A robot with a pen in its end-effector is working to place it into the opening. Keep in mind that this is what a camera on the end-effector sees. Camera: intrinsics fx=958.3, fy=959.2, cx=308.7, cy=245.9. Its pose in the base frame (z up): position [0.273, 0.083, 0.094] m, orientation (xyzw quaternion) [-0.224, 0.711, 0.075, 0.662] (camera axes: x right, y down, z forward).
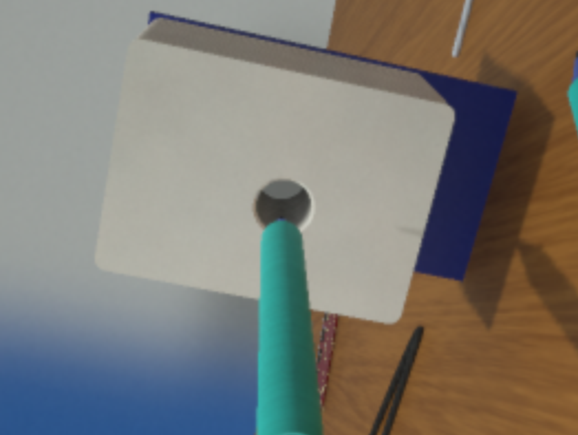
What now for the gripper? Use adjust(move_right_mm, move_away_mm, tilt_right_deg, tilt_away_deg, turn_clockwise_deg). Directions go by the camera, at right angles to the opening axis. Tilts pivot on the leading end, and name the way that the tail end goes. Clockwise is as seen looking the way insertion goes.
adjust(1.0, 0.5, 0, 0, 0)
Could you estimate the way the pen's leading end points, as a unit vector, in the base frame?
[1.00, 0.10, 0.00]
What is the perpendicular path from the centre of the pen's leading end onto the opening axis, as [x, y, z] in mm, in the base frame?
[0.0, 0.3, -1.1]
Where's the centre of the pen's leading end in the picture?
(280, 218)
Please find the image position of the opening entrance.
(283, 207)
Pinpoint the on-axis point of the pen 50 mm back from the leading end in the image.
(283, 286)
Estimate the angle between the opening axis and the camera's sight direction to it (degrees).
17°
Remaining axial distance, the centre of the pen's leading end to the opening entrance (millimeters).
12.1 mm
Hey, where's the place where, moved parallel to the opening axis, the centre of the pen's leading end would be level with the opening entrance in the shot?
(280, 205)
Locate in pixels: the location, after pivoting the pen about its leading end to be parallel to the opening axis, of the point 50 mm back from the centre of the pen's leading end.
(284, 285)
